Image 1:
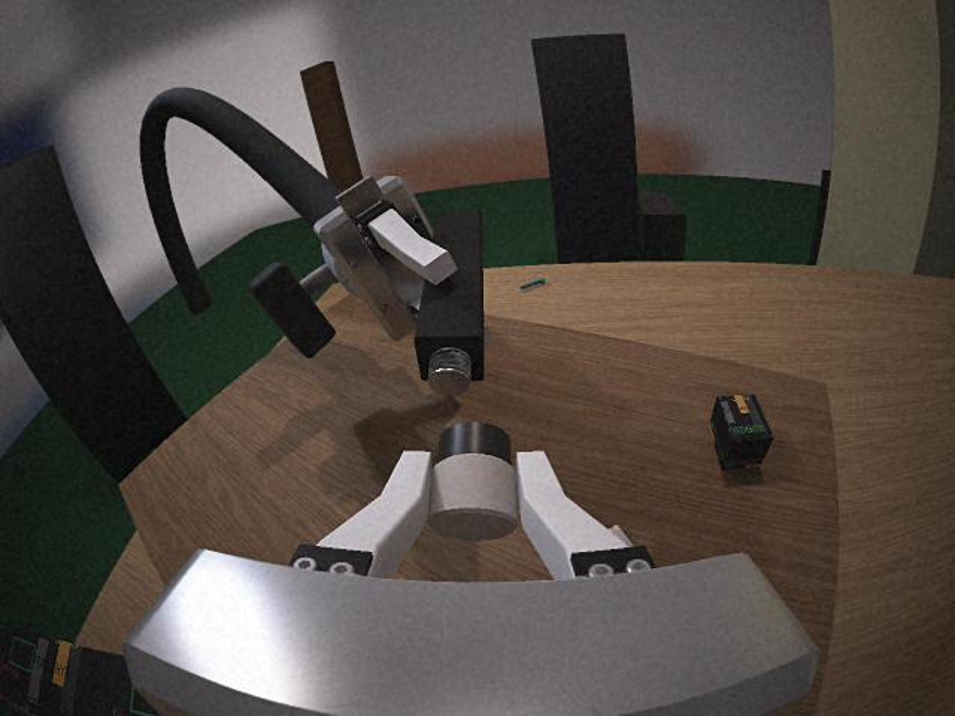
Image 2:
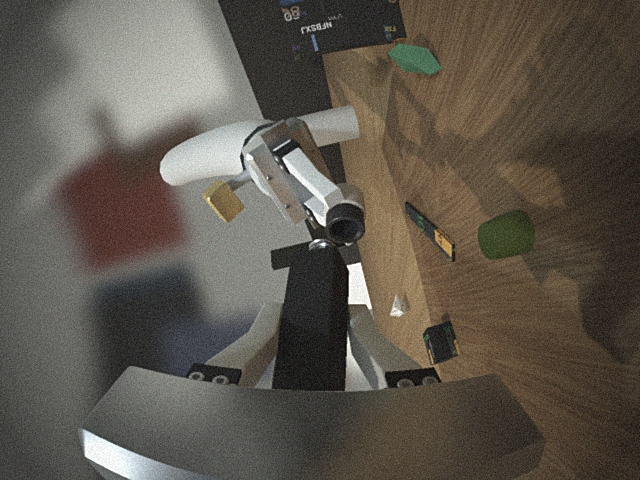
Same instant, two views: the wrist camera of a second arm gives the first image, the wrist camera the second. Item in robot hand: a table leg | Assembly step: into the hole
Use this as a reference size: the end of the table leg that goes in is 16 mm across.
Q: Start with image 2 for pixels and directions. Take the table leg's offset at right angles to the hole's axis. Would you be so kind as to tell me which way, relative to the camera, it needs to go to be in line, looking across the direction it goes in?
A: Away from the camera

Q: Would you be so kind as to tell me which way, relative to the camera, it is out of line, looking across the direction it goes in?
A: Toward the camera

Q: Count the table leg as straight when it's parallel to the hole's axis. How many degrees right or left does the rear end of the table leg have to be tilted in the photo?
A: 2° right.

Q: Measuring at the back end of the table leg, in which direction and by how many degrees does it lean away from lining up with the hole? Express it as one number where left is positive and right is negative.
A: +2°

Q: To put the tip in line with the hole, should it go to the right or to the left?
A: Right

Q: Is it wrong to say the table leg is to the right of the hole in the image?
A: Yes

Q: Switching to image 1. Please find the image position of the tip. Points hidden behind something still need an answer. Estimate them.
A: (449, 384)

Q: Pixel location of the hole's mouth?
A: (475, 441)

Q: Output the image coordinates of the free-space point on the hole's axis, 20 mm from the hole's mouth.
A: (476, 397)

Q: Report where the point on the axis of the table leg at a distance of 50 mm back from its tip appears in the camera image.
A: (455, 295)

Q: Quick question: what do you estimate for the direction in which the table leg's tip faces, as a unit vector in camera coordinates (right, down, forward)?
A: [0.00, 0.74, -0.67]

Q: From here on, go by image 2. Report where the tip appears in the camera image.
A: (322, 247)

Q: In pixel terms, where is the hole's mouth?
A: (345, 231)

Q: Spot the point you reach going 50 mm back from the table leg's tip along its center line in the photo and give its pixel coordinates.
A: (315, 329)

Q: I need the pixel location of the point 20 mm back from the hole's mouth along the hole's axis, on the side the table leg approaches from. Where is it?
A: (346, 256)

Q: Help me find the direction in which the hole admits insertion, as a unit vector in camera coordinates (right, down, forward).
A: [0.03, -0.76, 0.65]

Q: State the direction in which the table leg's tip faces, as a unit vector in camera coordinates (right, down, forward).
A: [0.07, -0.76, 0.65]

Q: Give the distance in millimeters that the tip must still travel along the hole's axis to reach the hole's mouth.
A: 17.2 mm

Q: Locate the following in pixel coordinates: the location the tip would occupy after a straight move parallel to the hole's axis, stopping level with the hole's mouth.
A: (323, 225)

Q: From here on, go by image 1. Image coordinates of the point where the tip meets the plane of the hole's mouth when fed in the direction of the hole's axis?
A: (445, 423)

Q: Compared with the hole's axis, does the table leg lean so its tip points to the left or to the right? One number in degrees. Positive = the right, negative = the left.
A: 1

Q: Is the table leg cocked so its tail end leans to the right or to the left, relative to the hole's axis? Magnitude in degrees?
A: Left, 1 degree
